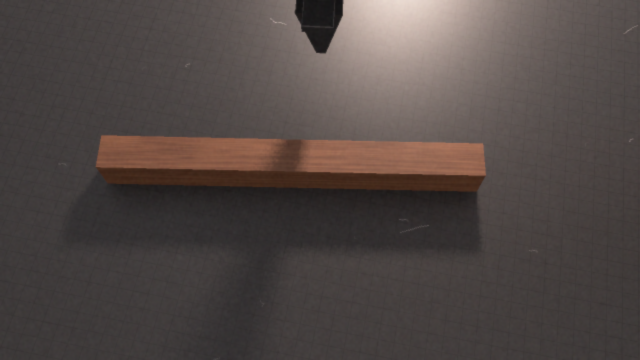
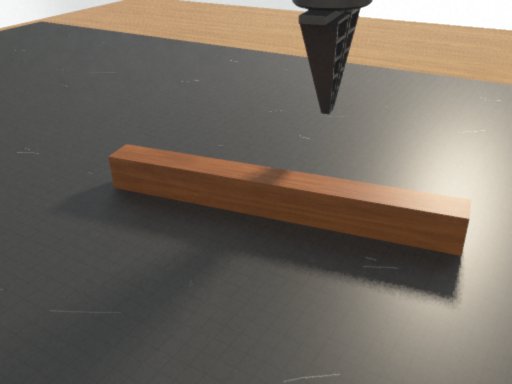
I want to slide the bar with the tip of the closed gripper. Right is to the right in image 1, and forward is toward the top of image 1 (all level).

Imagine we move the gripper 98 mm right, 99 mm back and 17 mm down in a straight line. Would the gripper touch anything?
No.
